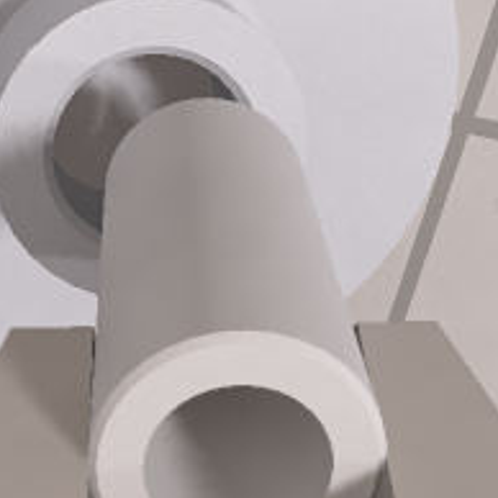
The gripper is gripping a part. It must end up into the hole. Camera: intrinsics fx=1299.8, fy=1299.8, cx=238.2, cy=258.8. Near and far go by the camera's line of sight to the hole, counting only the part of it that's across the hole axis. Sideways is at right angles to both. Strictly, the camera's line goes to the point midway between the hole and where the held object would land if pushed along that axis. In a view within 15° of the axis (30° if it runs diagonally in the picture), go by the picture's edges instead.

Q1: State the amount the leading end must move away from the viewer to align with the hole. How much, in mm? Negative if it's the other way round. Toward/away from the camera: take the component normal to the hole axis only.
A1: -5.1

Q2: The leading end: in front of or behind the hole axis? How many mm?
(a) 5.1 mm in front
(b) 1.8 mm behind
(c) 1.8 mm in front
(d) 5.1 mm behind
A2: d

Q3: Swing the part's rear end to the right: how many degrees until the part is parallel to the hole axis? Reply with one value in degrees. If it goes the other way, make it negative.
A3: 9.4

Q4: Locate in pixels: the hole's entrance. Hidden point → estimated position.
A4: [153, 154]

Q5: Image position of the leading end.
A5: [205, 193]

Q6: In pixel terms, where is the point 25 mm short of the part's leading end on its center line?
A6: [217, 296]

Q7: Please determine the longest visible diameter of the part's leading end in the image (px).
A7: 200

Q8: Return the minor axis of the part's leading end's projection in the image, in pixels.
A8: 184

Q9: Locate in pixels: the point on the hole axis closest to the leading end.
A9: [161, 168]

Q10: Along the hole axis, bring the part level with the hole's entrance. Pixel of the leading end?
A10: [196, 178]
